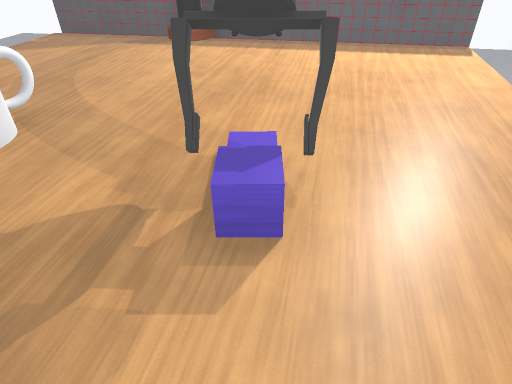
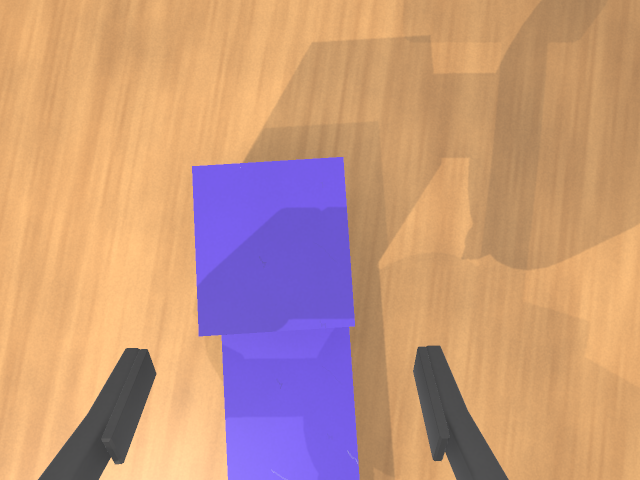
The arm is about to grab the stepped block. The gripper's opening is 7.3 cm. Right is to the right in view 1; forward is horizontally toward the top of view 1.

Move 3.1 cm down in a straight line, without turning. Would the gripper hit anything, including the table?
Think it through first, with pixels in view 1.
Path of the gripper's tip: (249, 152) to (250, 190)
Height above the table: 2.8 cm to -0.2 cm
After 2.6 cm, a finger hits the table at (305, 186).
Answer: Yes
